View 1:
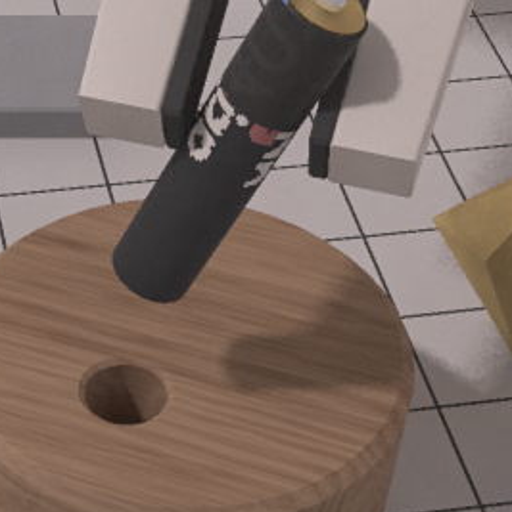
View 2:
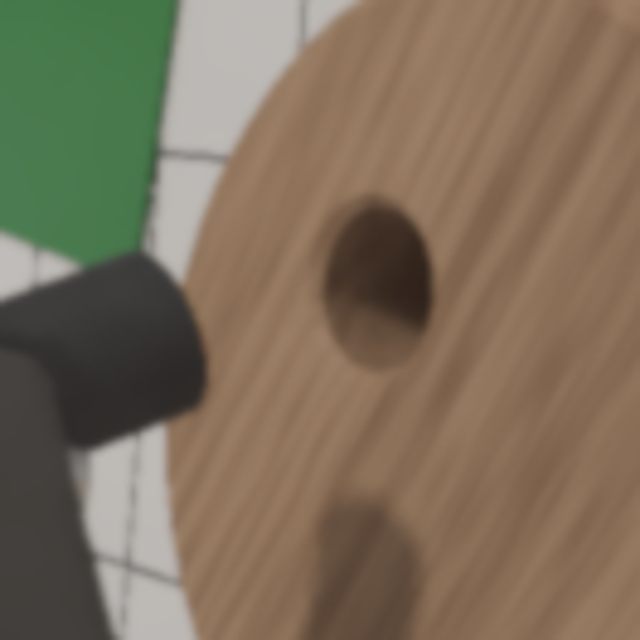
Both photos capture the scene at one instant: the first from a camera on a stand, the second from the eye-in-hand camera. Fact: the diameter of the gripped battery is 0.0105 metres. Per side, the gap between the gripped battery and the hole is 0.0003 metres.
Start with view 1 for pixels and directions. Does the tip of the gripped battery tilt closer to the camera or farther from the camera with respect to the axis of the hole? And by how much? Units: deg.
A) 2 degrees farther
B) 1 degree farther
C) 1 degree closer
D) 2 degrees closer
A

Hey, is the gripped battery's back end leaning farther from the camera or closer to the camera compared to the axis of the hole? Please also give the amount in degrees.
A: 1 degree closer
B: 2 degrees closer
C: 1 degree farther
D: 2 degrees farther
B

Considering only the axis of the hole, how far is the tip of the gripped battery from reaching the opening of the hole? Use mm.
18.3 mm

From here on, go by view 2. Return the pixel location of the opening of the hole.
(368, 288)

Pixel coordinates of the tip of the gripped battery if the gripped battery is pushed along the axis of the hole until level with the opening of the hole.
(390, 332)

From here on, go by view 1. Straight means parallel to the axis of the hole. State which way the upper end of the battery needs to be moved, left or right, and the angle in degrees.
Left, 22 degrees

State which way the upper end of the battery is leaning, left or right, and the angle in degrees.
Right, 22 degrees

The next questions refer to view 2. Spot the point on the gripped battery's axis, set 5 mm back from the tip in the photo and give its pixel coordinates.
(94, 357)

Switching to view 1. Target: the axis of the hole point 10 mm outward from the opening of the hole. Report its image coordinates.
(129, 336)

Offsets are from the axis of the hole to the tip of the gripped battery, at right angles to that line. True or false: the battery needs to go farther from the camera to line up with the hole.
False

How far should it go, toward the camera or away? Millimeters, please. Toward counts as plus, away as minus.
+3.0 mm

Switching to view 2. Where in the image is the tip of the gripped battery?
(165, 329)

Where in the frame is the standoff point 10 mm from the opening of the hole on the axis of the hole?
(251, 285)

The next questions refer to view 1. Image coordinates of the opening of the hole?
(125, 390)

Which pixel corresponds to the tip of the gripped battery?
(149, 272)

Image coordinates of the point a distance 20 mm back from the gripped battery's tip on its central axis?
(221, 161)

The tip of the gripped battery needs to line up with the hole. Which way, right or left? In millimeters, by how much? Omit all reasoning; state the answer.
2.0 mm left

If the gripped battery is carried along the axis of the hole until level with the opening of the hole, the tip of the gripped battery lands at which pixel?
(141, 375)

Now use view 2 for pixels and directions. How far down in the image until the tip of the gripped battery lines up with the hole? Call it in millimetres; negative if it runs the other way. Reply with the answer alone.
-2.8
